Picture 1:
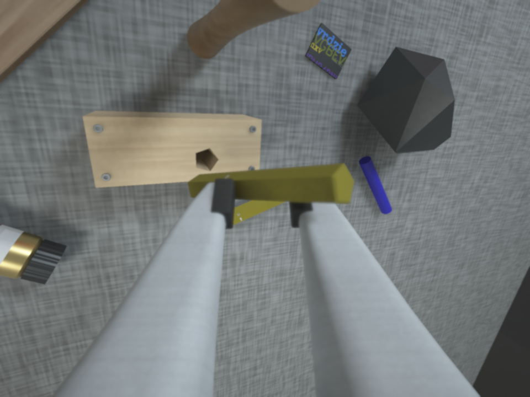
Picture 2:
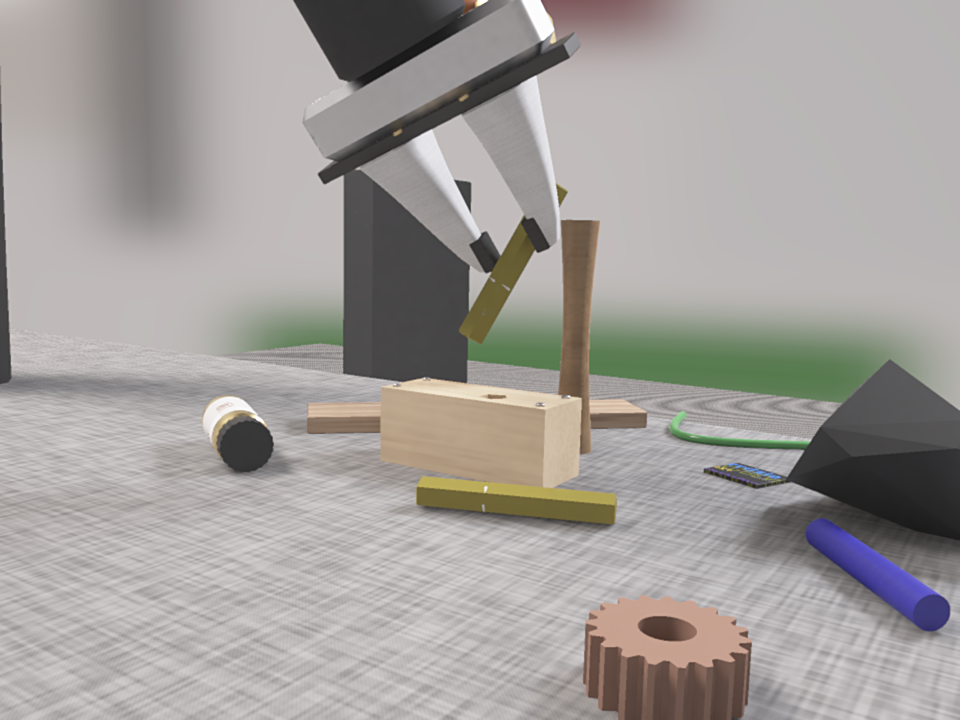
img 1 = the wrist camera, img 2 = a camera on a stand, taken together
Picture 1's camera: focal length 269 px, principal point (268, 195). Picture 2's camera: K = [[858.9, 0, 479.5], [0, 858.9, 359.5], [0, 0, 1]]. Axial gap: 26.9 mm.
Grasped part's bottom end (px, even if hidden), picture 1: (197, 187)
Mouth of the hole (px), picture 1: (206, 160)
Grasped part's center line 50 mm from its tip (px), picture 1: (271, 186)
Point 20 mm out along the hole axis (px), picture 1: (213, 168)
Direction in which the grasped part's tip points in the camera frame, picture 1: [-0.71, -0.01, 0.70]
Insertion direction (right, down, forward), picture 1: [-0.39, -0.34, 0.86]
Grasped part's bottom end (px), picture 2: (470, 338)
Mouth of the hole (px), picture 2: (494, 396)
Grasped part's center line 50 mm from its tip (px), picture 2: (525, 241)
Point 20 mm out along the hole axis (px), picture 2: (495, 353)
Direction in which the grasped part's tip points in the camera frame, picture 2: [-0.49, 0.86, 0.10]
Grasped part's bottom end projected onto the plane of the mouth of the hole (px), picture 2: (468, 396)
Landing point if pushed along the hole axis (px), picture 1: (190, 172)

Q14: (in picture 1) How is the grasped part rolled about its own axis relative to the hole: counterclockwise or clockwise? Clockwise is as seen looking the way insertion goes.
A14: Counterclockwise

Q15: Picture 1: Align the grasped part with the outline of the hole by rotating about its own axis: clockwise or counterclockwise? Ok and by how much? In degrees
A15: Clockwise, 6°

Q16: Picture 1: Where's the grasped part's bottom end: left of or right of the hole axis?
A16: Left

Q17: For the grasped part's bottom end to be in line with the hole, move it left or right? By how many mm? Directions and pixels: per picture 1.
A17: Right, 10 mm

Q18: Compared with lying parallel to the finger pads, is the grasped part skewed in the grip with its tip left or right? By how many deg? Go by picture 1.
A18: Left, 44°

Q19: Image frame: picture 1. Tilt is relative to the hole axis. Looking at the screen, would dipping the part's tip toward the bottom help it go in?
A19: No

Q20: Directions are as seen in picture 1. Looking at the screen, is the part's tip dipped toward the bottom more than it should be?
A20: Yes

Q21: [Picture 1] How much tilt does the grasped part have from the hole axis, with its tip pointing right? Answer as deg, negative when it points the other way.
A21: -24

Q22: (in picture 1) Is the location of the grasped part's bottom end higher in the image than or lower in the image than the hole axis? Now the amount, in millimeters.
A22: Lower, 6 mm

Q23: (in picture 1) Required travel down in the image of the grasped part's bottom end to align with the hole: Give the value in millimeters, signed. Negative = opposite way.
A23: -6
